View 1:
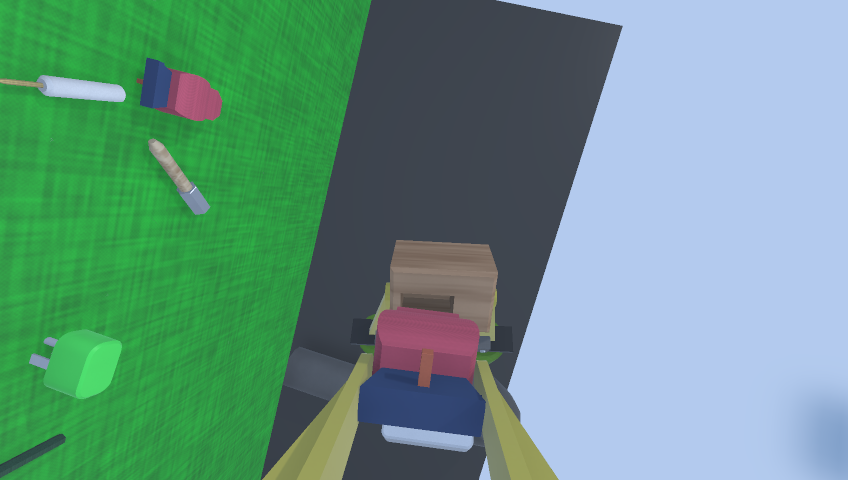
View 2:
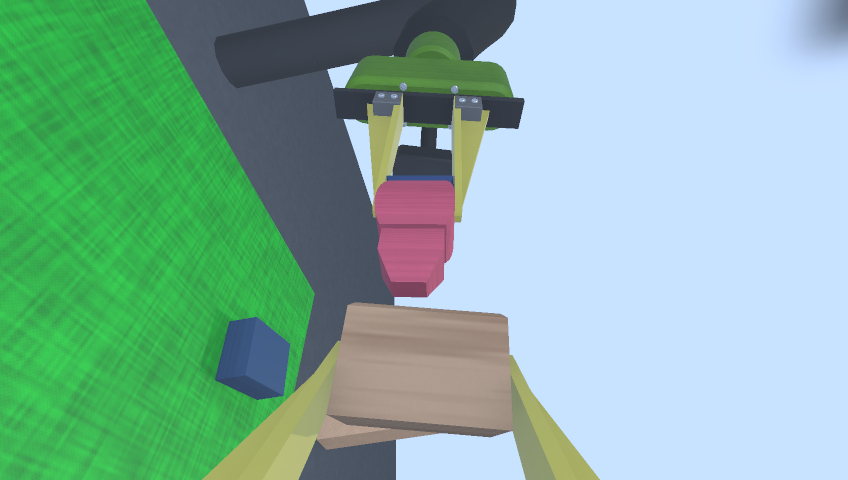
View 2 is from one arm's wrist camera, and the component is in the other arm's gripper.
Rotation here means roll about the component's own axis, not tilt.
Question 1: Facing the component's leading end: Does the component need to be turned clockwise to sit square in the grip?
Yes
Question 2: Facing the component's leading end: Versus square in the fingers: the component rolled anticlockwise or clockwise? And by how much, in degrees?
Anticlockwise, 4.0°
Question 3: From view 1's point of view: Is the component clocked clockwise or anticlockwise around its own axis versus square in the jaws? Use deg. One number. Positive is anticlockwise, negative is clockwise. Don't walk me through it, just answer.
-4.0
